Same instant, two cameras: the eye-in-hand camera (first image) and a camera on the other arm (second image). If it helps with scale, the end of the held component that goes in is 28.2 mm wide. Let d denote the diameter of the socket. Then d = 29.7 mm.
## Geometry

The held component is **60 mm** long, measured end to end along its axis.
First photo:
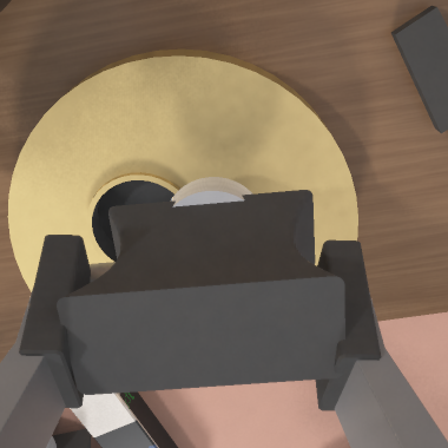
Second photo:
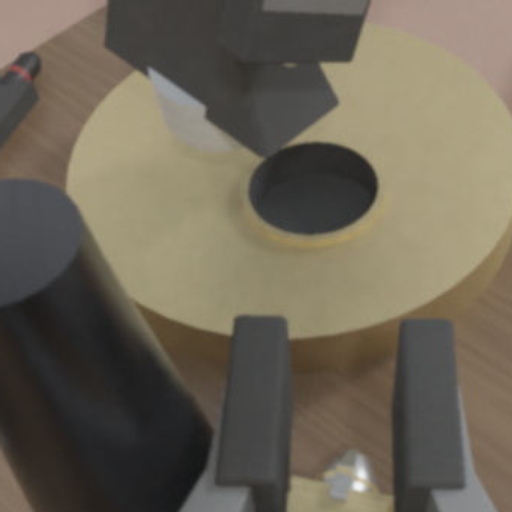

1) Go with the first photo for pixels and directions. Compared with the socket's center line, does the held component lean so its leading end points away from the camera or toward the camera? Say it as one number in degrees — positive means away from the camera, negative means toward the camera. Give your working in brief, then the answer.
Leading end at x=214, y=223
50 mm back along its center line: x=206, y=313
If it were straight, that would be at x=212, y=320
The difference has a component of 6.6 px toward the camera
At about 4.13 px/mm, that's 6.6 / 4.13 = 1.6 mm
Its tail end leans asin(1.6 / 50) = 2° that way, so its leading end points away from the camera
So: +2

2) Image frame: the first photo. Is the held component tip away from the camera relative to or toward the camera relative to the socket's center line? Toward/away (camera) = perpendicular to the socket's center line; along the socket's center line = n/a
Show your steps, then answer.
The first photo: leading end at x=214, y=223, socket at x=141, y=227
The second photo: leading end at x=226, y=109, socket at x=313, y=186
Let g be the gap along the axis, d the offset away from the first photo's camera, and s the offset to the right in the first photo
s ≈ 20.9 mm
In the first photo it looks -6.6 mm out along the axis: 0.42 g + 0.9 d - 0.12 s = -6.6
In the second photo it looks 18.6 mm out along the axis: 0.72 g + 0.29 d + 0.64 s = 18.6
Solving: g = 11.2 mm, d = -9.8 mm
So: Toward

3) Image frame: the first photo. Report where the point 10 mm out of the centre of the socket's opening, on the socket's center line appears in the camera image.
x=137, y=241

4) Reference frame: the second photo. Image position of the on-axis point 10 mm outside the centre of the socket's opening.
x=309, y=152

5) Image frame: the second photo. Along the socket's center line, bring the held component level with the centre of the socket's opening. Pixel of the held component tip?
x=234, y=148

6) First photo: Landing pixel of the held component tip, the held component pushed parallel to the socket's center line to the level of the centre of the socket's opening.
x=214, y=208
